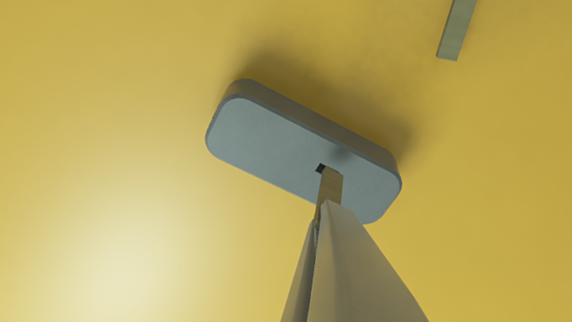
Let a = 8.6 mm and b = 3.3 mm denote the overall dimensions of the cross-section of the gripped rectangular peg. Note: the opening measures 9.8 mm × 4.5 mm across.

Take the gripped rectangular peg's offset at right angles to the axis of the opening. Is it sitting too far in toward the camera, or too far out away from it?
Too far in toward the camera
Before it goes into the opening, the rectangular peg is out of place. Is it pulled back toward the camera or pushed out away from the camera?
Pulled back
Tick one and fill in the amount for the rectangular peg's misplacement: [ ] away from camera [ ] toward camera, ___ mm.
Toward camera, 2.0 mm
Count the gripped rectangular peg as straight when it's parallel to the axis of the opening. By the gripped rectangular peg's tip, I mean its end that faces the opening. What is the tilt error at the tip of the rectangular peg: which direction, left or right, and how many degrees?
Right, 5°
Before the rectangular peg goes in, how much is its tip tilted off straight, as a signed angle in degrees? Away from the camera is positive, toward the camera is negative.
+3°
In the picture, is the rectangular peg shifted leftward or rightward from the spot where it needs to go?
It's shifted rightward.
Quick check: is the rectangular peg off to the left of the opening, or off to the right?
It's off to the right.
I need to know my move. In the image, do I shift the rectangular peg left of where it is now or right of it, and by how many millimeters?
Left of it, 2.3 mm
